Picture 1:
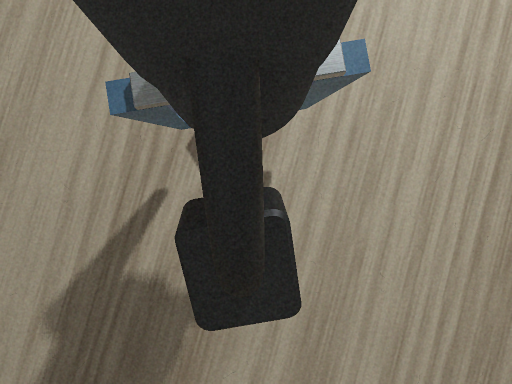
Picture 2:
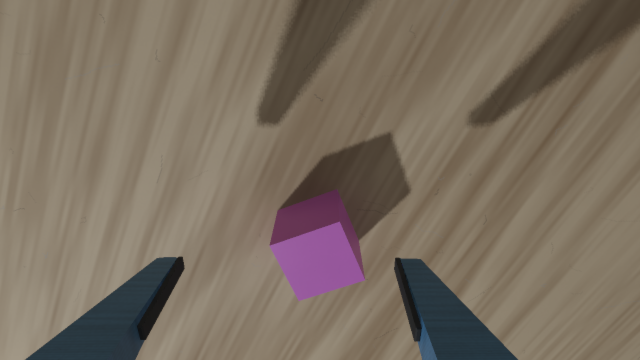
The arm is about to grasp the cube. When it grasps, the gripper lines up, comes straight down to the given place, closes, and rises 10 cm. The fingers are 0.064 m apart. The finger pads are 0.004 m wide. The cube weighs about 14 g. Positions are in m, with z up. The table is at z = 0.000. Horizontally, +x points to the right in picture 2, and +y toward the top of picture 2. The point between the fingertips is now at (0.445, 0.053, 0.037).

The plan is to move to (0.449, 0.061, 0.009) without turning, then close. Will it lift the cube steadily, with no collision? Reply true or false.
false

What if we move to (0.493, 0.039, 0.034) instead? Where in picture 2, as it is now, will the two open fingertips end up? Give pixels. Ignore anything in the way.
(342, 290) and (538, 291)
